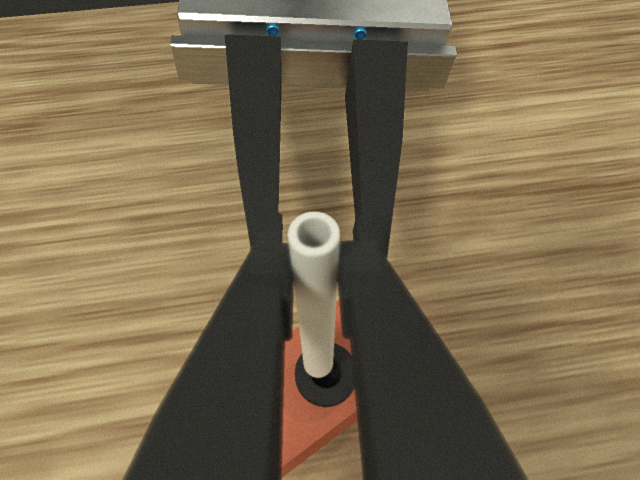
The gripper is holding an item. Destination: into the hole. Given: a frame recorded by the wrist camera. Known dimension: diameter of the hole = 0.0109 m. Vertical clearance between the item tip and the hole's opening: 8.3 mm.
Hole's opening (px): x=325, y=372
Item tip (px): x=318, y=362
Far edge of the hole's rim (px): x=326, y=357
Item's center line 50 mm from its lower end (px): x=316, y=306
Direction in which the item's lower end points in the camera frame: [0.00, 0.50, 0.87]
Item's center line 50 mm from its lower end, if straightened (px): x=320, y=306
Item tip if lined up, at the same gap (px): x=326, y=365
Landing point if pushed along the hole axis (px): x=318, y=369
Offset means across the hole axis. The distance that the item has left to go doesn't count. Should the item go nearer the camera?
Yes
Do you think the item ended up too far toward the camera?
No
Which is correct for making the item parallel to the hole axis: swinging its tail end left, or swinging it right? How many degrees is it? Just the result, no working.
Right, 1°
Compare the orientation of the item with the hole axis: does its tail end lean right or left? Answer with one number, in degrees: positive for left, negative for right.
1
